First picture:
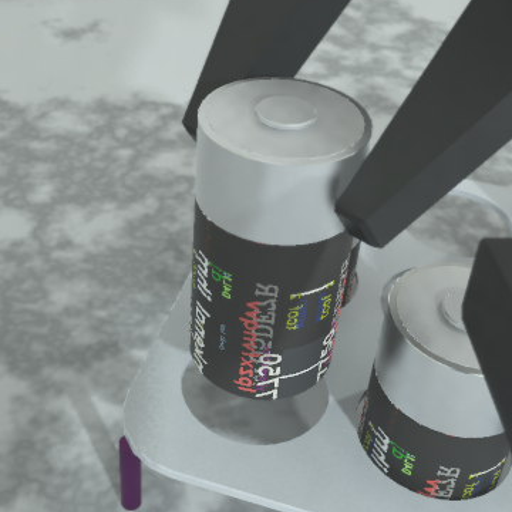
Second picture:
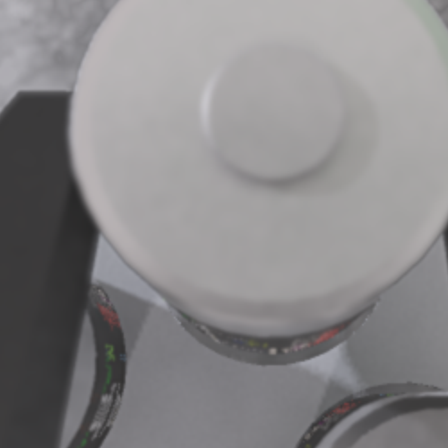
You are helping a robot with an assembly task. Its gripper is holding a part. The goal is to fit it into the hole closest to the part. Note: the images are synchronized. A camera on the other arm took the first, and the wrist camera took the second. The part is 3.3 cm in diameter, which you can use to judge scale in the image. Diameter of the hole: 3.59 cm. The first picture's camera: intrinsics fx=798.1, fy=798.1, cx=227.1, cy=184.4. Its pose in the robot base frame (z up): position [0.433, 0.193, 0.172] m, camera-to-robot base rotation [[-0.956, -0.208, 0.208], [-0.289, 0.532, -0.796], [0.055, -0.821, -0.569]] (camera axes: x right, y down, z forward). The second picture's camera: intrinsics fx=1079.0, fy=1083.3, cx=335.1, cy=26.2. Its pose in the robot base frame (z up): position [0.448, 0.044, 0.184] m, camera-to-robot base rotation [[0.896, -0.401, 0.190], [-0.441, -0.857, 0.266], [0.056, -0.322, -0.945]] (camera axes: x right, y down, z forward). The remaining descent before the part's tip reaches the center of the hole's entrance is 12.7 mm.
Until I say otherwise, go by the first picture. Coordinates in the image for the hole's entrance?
(255, 382)
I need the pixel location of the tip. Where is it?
(260, 344)
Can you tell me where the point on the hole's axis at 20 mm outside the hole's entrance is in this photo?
(262, 322)
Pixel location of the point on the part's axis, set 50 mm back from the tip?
(280, 164)
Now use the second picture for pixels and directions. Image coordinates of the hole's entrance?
(272, 237)
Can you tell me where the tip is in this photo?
(273, 226)
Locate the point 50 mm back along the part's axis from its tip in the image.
(274, 144)
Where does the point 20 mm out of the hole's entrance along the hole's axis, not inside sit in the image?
(273, 215)
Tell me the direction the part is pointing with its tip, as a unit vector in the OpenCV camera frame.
[-0.06, 0.32, 0.94]
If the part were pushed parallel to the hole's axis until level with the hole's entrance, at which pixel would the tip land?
(272, 239)
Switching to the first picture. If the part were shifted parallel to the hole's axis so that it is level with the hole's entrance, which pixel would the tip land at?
(256, 382)
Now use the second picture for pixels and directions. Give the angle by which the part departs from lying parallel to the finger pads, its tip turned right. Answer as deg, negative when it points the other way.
0
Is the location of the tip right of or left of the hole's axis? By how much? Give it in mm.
0.0 mm
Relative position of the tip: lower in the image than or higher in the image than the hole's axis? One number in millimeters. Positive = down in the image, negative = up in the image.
0.3
